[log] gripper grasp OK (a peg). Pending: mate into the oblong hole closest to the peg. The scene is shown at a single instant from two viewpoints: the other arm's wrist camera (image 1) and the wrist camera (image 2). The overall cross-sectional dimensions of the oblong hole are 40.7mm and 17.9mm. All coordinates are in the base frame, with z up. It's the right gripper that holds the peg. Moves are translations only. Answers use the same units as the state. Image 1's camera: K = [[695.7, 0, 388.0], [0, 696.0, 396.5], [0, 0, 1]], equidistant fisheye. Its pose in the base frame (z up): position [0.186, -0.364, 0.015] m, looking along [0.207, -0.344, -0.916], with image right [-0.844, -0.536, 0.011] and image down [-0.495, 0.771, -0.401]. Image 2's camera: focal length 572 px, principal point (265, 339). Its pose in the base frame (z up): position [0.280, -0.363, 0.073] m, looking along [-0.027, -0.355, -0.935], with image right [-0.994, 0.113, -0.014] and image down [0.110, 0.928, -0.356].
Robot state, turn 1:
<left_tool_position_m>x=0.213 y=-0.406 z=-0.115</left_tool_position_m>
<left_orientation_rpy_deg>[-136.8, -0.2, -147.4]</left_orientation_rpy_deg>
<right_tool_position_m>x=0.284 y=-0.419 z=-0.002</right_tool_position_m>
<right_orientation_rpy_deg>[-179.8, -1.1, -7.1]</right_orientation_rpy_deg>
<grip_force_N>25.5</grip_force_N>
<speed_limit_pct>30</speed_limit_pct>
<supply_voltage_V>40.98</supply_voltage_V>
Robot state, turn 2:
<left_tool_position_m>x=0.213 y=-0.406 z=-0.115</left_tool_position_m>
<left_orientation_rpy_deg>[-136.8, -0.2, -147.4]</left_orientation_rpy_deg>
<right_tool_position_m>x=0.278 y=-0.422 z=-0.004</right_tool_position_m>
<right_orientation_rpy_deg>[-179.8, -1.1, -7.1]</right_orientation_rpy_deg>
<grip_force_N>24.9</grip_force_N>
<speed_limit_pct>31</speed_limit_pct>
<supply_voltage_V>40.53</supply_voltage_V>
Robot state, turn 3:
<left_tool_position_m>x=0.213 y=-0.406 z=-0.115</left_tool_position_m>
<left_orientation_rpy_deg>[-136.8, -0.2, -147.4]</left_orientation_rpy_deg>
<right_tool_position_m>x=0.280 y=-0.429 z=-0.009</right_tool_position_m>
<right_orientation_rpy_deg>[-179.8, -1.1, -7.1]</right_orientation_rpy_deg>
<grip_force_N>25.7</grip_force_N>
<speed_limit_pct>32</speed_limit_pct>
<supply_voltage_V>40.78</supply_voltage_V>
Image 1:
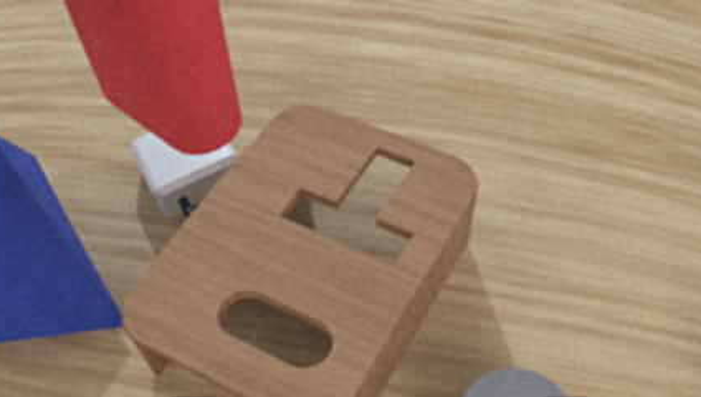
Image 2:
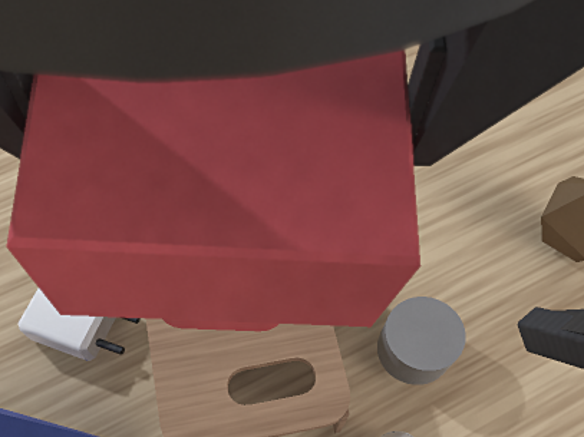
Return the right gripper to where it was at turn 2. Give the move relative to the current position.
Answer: x=-0.002 y=0.007 z=0.005
